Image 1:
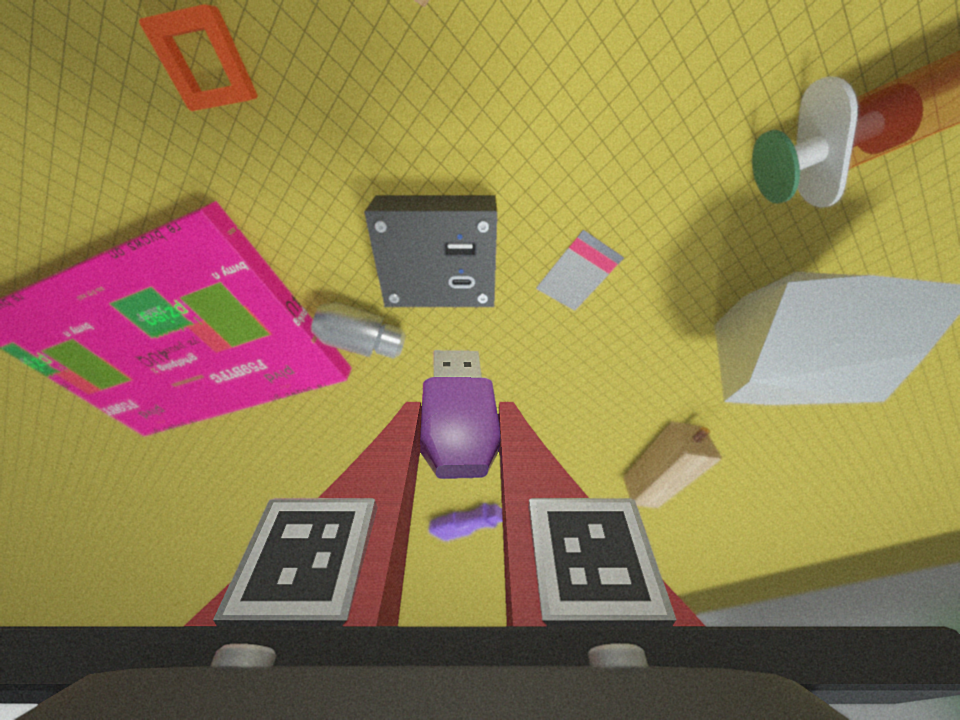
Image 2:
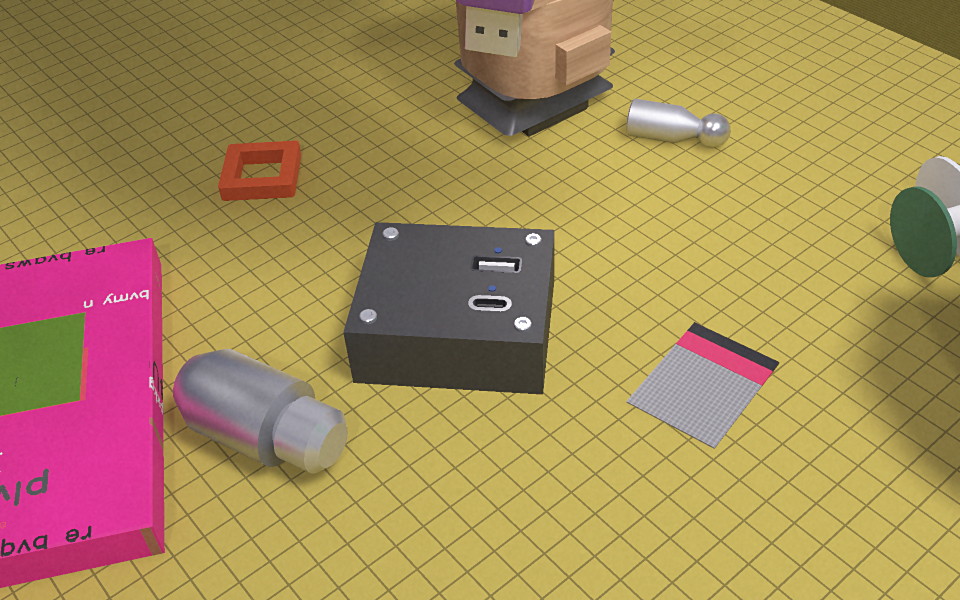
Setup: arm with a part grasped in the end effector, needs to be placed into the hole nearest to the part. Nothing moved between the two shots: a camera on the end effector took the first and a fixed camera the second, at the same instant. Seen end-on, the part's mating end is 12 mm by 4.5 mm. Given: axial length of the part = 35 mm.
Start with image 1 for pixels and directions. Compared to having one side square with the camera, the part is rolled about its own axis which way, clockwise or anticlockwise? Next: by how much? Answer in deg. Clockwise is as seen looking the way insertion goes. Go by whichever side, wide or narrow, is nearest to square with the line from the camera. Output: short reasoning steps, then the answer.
Across its tip, its midline runs from (433,355) to (477,356)
Square to the camera, that would run from (433,357) to (477,355)
So it's rolled about 5° clockwise
Answer: clockwise, 5 deg
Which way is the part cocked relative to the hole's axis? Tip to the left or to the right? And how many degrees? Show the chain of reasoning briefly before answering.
Tip at (455,356)
30 mm back along its center line: (461,451)
If it were straight, that would be at (448,451)
The difference has a component of 12.6 px to the right
At about 4.81 px/mm, that's 12.6 / 4.81 = 2.6 mm
Its rear end leans asin(2.6 / 30) = 5° that way, so its tip points to the left
Answer: left, 5 deg
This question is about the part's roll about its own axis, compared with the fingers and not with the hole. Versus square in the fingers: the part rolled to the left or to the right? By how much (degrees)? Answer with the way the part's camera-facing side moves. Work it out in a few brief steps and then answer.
Across its tip, its midline runs from (433,355) to (477,356)
Square in the fingers, that would run from (433,357) to (477,354)
So it's rolled about 6° to the right
Answer: right, 6 deg
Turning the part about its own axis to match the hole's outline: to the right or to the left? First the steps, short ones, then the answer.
Across its tip, its midline runs from (433,355) to (477,356)
Matched to the hole, that would run from (433,357) to (477,354)
So it's rolled about 6° to the right
Answer: left
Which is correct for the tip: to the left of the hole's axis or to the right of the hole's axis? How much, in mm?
right, 1.5 mm
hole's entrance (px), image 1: (460,249)
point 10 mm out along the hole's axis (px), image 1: (459,260)
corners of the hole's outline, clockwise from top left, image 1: (444,243), (475,243), (475,255), (445,255)
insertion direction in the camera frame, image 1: [0.00, -0.67, 0.75]
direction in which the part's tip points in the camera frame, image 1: [-0.09, -0.67, 0.74]
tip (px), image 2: (492,48)
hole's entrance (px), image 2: (496,264)
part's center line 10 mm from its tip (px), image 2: (494,9)
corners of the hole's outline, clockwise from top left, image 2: (474,256), (520,258), (518,271), (471,269)
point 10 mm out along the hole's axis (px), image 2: (494,236)
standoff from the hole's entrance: 66.4 mm
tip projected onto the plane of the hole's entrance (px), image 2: (501,264)
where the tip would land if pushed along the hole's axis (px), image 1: (464,249)
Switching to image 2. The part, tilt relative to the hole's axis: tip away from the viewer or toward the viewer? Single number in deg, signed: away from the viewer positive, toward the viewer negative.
1
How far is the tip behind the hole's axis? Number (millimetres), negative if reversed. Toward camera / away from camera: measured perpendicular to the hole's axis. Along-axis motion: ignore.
-0.5
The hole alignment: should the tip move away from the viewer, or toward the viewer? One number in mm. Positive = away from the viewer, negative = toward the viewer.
0.5
